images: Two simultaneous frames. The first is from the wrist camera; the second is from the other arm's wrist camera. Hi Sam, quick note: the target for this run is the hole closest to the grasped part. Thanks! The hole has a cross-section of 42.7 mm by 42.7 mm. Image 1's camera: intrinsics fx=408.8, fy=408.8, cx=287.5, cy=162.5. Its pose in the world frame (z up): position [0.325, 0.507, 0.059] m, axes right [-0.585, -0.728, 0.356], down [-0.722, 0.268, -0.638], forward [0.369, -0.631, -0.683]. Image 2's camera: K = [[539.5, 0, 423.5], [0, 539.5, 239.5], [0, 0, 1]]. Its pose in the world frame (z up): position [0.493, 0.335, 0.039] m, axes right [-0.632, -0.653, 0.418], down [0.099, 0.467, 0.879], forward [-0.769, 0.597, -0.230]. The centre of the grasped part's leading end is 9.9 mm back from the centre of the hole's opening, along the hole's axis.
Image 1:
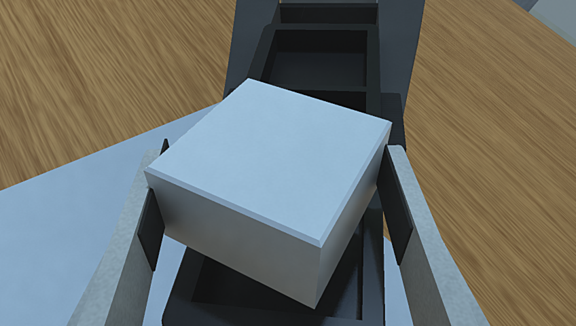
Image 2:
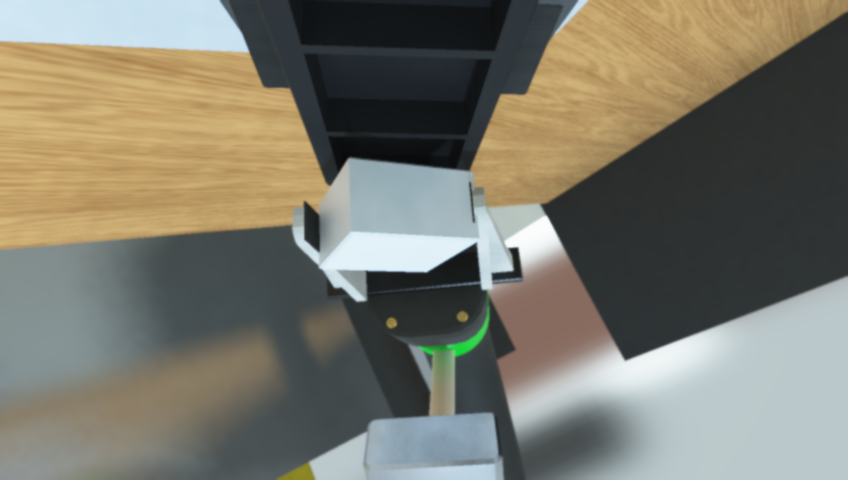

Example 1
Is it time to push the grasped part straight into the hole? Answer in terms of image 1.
No. Swing the grasped part's back end 4.9° left and 3.0° towards the camera, pivoting on its leading end. Roll it 19.9° counterclockwise, as seen from its back end. Shift the grasped part 1 mm right and 2 mm towards the camera. Then slide it straight in.

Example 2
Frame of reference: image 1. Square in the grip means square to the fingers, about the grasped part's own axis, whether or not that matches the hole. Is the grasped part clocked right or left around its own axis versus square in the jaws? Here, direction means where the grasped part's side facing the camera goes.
Left
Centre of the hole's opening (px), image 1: x=286, y=236
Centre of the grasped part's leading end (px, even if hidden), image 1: x=277, y=211
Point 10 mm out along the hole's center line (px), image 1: x=283, y=215
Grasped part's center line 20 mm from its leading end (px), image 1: x=276, y=155
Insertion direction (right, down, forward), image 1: [0.07, 0.68, 0.73]
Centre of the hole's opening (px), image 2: x=396, y=162
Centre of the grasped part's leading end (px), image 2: x=391, y=188
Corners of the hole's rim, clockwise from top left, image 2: x=327, y=136, x=465, y=139, x=451, y=183, x=340, y=180
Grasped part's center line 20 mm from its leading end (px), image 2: x=394, y=244
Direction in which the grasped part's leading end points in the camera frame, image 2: [-0.07, -0.96, 0.28]
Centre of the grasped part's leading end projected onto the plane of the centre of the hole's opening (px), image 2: x=391, y=160
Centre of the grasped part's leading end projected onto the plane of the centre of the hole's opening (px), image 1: x=280, y=232
